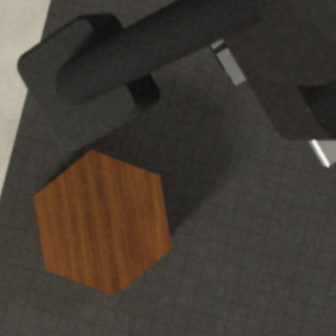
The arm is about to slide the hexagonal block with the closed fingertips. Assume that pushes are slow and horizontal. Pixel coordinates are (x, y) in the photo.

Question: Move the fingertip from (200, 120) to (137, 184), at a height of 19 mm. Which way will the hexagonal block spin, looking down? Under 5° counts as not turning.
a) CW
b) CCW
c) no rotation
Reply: c
